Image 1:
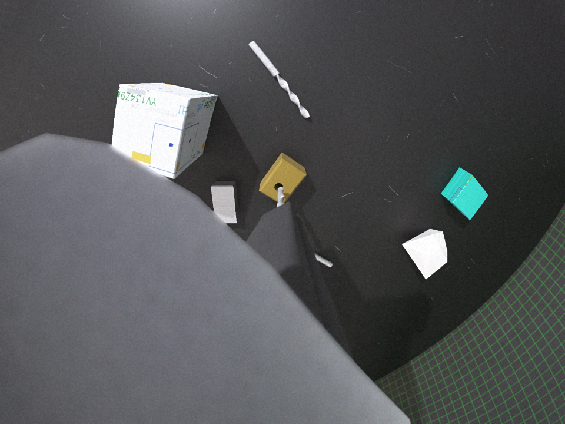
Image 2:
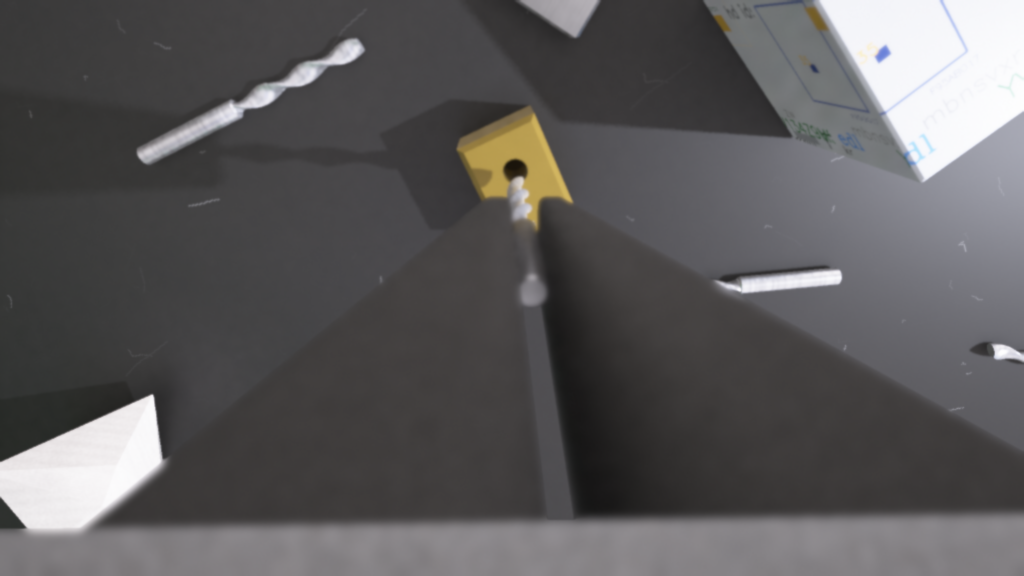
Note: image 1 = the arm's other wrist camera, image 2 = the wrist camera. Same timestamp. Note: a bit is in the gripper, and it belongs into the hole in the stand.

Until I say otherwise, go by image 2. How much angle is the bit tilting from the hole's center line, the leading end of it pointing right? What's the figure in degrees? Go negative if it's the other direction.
0.0
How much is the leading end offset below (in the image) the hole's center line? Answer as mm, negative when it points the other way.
2.3
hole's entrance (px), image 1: [278, 187]
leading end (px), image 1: [281, 188]
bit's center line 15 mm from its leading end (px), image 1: [281, 198]
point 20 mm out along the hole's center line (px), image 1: [278, 199]
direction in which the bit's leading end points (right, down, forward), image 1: [0.00, -0.48, 0.88]
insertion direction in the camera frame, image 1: [0.00, -0.48, 0.88]
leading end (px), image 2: [516, 185]
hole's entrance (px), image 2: [515, 171]
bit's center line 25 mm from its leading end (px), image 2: [520, 212]
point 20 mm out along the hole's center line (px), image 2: [518, 189]
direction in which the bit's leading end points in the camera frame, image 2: [-0.03, -0.38, 0.92]
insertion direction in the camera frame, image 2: [-0.03, -0.38, 0.92]
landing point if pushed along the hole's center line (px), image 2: [515, 180]
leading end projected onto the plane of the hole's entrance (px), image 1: [281, 185]
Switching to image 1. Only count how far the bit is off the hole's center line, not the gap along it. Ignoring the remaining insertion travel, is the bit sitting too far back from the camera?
No.
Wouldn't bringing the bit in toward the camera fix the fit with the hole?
No
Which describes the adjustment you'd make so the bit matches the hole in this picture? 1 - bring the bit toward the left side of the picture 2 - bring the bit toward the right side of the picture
1
